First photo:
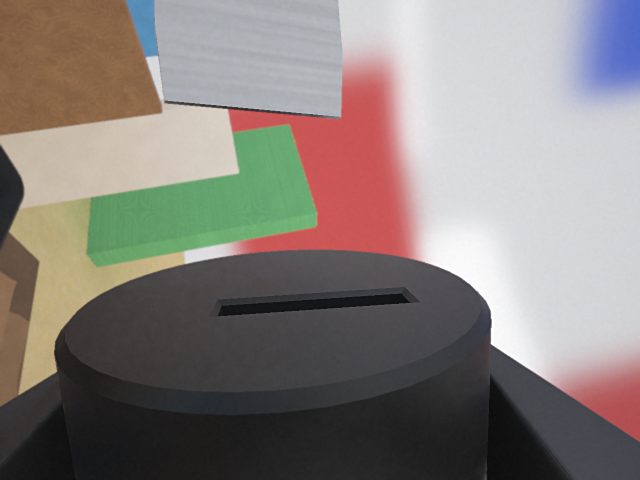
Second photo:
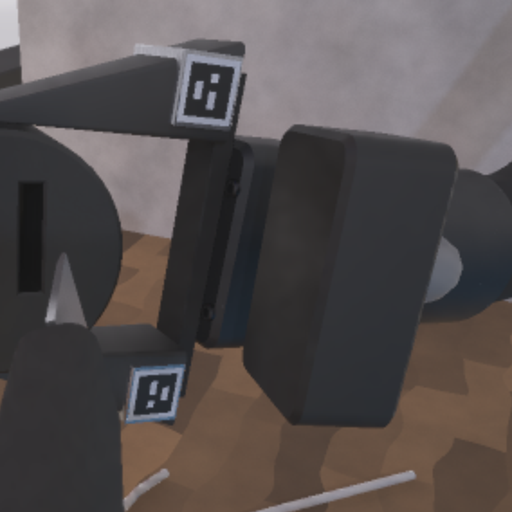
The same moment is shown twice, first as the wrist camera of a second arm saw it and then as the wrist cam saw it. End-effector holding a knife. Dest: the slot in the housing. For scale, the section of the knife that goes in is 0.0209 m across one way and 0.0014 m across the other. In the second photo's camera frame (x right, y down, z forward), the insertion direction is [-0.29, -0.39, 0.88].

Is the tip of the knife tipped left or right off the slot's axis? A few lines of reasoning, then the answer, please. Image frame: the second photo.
Tip at (77, 298)
50 mm back along its center line: (64, 429)
If it were straight, that would be at (175, 425)
The difference has a component of 106.8 px left
At about 7.15 px/mm, that's 106.8 / 7.15 = 14.9 mm
Its tail end leans asin(14.9 / 50) = 17° that way, so its tip points right
Answer: right
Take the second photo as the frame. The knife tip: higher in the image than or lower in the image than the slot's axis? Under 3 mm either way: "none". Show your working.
Tip at (77, 298), slot at (31, 240)
Gap along the axis ≈ 23.5 mm
Pushed straight in, it lands at (49, 262)
Its miss has a component of 23.9 px down in the image
Scale that way ≈ 4.33 px/mm
Offset = 23.9 / 4.33 = 5.5 mm
Answer: lower
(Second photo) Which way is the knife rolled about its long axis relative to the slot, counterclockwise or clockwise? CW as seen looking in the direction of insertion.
counterclockwise
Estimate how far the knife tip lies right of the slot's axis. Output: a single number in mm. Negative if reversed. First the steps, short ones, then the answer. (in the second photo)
Tip at (77, 298), slot at (31, 240)
Gap along the axis ≈ 23.5 mm
Pushed straight in, it lands at (49, 262)
Its miss has a component of 16.7 px right
Scale that way ≈ 4.42 px/mm
Offset = 16.7 / 4.42 = 3.8 mm
Answer: 3.8
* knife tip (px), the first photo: (258, 110)
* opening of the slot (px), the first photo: (314, 300)
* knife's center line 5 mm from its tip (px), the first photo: (256, 67)
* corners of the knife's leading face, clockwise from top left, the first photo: (166, 100), (339, 116), (337, 119), (165, 103)
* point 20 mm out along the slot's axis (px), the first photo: (306, 143)
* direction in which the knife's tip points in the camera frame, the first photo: [0.07, 0.99, -0.12]
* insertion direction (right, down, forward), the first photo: [0.05, 0.98, 0.18]
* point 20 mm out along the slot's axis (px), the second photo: (53, 268)
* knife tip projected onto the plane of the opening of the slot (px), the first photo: (272, 315)
